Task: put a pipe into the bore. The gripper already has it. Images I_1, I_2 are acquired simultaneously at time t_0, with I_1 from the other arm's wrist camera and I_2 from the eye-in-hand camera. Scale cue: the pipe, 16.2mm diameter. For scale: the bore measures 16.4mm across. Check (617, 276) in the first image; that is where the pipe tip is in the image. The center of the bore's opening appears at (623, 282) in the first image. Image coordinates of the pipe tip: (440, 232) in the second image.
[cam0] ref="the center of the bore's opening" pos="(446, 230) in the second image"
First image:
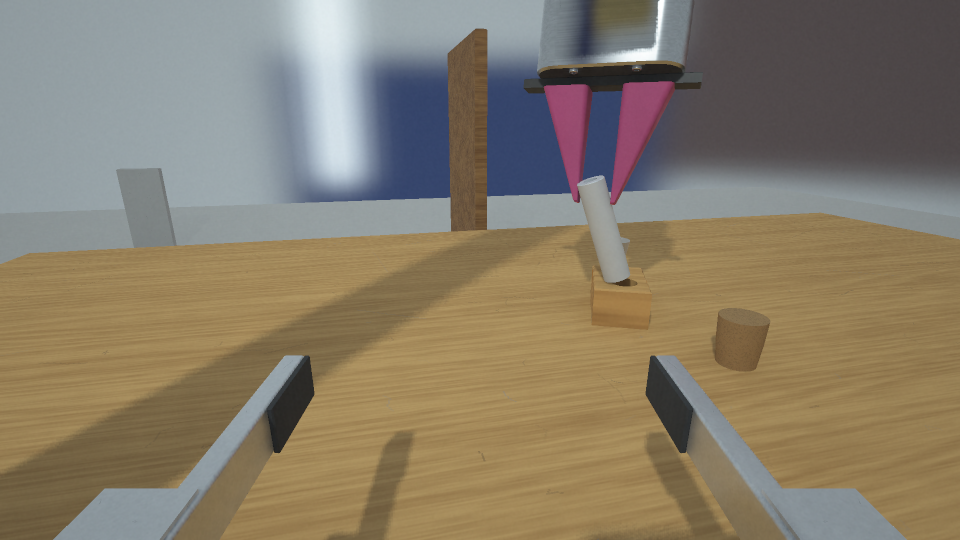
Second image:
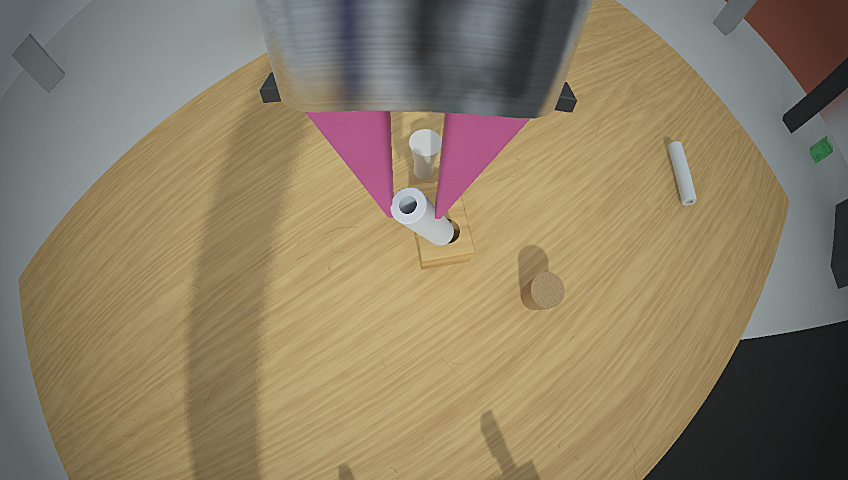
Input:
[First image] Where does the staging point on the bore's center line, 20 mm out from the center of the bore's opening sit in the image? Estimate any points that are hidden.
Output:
(626, 251)

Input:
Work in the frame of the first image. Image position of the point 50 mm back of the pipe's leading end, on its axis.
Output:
(596, 201)

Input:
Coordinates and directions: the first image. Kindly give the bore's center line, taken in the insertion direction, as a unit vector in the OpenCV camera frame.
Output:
[0.00, 0.95, 0.30]

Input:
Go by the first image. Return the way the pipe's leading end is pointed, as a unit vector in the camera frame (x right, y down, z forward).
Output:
[0.33, 0.90, 0.29]

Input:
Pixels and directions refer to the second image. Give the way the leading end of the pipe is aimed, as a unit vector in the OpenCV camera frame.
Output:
[0.27, 0.16, 0.95]

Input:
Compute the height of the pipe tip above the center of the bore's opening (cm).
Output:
0.4 cm

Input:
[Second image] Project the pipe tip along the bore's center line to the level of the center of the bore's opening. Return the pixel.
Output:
(440, 234)

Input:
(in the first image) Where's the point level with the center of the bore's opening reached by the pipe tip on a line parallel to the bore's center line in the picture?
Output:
(616, 282)

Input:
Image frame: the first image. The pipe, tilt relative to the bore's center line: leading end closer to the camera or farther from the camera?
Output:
Farther

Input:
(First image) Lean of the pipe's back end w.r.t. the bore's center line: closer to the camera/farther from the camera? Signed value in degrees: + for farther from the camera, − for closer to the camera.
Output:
-6.7

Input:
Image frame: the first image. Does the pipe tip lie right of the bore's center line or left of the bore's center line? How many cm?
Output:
Left, 0.4 cm

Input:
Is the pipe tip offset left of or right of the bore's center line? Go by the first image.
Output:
Left

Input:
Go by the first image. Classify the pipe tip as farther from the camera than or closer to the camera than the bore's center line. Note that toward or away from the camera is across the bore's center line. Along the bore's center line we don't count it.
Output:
Closer

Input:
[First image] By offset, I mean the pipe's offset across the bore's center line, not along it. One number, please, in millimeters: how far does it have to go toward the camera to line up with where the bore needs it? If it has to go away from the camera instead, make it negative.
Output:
-2 mm

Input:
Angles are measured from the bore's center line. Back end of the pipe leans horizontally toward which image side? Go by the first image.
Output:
Left

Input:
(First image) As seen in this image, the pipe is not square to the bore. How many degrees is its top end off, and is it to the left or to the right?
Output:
18.2 degrees, to the left
